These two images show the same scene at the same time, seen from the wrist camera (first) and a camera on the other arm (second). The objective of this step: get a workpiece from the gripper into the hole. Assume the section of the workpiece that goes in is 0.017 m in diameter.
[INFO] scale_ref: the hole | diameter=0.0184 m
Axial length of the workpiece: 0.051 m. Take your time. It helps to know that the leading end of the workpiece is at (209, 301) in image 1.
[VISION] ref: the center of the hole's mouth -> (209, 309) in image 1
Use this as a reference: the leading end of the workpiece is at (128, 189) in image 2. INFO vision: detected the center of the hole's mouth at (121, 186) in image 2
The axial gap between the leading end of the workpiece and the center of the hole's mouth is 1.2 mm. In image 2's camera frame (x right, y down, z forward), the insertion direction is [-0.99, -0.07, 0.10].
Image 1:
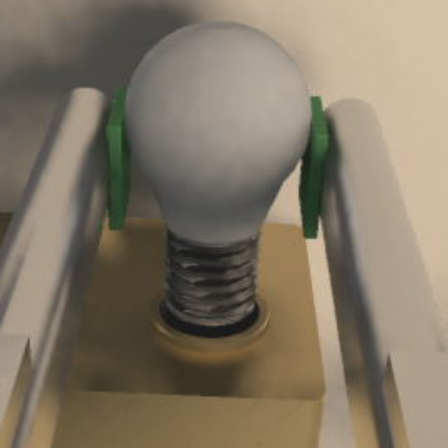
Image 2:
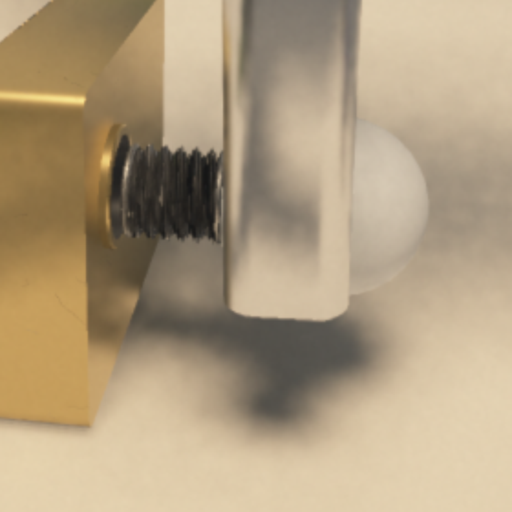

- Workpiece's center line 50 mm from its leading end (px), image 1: (221, 32)
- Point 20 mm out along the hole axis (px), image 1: (213, 211)
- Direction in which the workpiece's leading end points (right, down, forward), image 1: [-0.03, 0.87, 0.48]
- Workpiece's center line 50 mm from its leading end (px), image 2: (420, 211)
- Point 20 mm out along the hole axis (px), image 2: (235, 194)
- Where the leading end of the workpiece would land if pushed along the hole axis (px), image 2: (121, 189)
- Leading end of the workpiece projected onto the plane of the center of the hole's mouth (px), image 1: (209, 307)
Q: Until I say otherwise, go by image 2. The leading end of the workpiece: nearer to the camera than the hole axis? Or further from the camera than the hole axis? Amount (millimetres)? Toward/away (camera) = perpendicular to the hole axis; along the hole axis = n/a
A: Further, 0.2 mm
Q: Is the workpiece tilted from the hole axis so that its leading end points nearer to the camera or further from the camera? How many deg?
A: 0 degrees
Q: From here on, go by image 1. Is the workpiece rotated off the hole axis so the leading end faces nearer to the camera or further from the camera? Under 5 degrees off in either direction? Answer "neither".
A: neither
